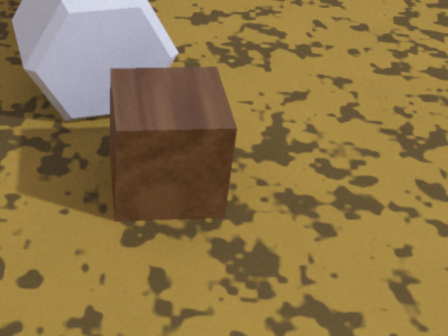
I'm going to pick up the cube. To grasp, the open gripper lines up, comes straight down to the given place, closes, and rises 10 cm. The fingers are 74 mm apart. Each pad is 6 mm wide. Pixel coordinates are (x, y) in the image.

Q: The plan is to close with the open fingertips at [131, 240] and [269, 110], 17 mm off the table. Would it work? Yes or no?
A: No
